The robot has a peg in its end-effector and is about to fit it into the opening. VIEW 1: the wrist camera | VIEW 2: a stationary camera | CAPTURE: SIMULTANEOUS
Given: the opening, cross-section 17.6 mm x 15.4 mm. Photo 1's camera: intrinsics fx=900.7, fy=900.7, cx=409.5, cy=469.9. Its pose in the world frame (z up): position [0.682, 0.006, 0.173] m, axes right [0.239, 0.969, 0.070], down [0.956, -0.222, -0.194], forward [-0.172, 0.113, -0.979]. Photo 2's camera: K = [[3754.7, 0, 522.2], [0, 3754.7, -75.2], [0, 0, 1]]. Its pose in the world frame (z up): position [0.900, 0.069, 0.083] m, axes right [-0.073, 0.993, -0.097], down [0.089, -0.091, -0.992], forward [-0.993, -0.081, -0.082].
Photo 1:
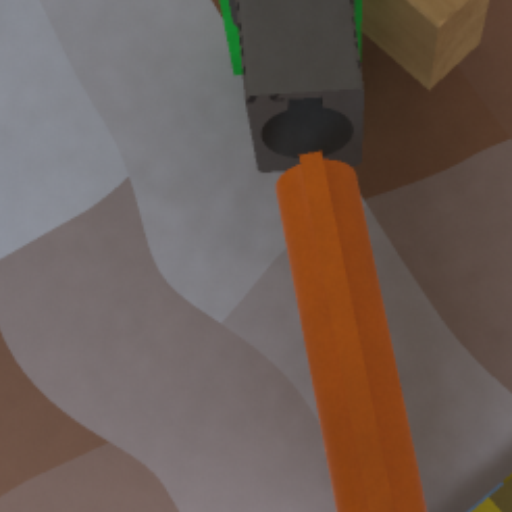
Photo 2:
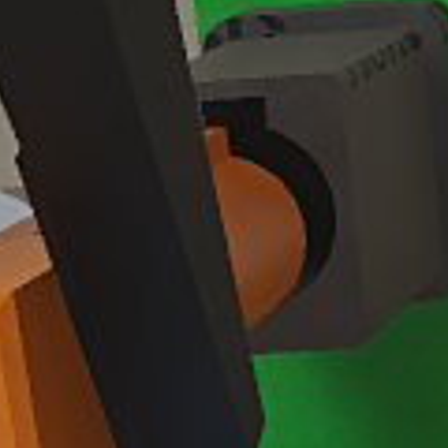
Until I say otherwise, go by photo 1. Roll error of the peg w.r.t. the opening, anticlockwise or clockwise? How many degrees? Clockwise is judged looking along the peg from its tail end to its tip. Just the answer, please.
anticlockwise, 4 degrees

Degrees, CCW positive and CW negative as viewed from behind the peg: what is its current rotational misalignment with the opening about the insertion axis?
4°

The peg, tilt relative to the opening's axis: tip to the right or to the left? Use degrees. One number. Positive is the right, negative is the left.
-5

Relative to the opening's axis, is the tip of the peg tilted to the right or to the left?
left

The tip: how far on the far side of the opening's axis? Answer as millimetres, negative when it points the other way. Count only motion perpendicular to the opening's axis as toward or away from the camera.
0.3

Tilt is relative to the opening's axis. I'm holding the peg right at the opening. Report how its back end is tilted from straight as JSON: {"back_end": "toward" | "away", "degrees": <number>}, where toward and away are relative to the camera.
{"back_end": "toward", "degrees": 2}

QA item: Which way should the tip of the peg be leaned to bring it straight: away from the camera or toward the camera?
The tip should be leaned 2° toward the camera.

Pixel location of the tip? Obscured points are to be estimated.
(316, 183)

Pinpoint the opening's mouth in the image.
(307, 133)

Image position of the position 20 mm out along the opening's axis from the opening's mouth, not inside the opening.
(319, 245)

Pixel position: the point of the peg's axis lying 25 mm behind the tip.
(344, 323)

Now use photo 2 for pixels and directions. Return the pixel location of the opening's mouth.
(245, 217)

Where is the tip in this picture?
(222, 240)

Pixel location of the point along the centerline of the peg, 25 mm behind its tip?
(154, 288)

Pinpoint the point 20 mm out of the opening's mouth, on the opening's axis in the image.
(176, 263)

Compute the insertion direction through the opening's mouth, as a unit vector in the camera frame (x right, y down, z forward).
[0.19, -0.10, 0.98]

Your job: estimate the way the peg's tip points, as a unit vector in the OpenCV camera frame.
[0.12, -0.06, 0.99]

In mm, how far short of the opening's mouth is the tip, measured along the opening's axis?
8.9 mm

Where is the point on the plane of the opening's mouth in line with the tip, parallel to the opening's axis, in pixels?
(251, 220)

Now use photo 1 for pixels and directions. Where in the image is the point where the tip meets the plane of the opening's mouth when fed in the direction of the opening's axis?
(310, 134)

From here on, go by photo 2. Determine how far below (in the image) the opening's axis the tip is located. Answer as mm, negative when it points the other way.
0.2
